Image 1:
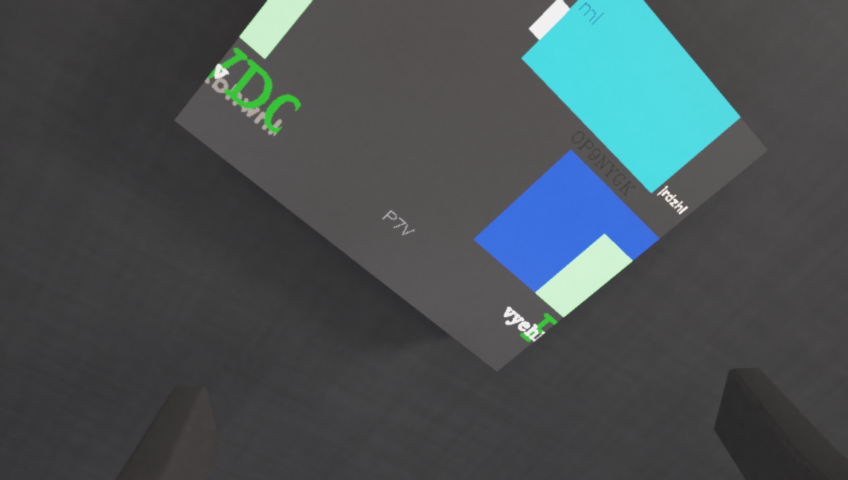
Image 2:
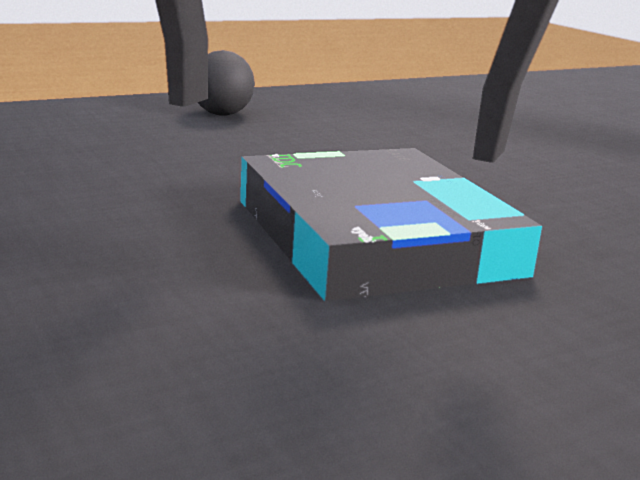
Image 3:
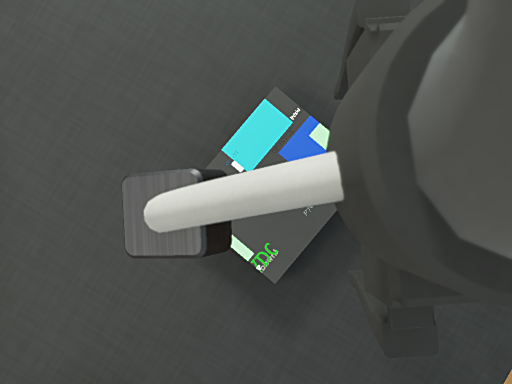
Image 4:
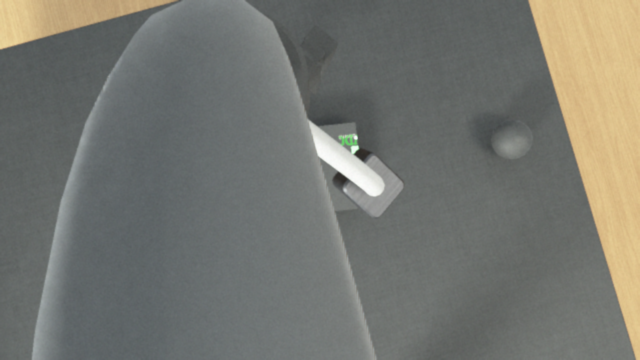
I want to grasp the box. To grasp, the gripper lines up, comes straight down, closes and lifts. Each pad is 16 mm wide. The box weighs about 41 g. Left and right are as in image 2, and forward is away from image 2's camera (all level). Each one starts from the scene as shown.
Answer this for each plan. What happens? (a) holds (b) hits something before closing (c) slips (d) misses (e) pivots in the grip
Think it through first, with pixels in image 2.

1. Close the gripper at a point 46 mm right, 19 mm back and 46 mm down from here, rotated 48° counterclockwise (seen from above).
Open fingertips: [318, 305] and [577, 267]
Their height above the table: 8 mm
Way in: clear.
Between the pads: nothing. They close 4 mm to the side of it.
Answer: d

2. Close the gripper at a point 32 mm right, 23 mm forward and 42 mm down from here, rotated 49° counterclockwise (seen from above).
Open fingertips: [280, 238] and [514, 212]
Their height above the table: 12 mm
Way in: clear.
The fingers overlap it by 8 mm from their tips.
Width at the pads: 82 mm
Once gripped, the pads press on it head-on.
Weight: about 41 g
Center of mass: [377, 212], 19 mm horizontally from the middle of where it's gripped
The pads can hold that.
Answer: a

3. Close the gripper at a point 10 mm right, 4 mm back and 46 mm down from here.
Open fingertips: [221, 231] and [491, 296]
Their height above the table: 7 mm
Way in: clear.
The fingers overlap it by 13 mm from their tips.
They meet a corner or a slope.
That's too steep for friction to hold.
Answer: c
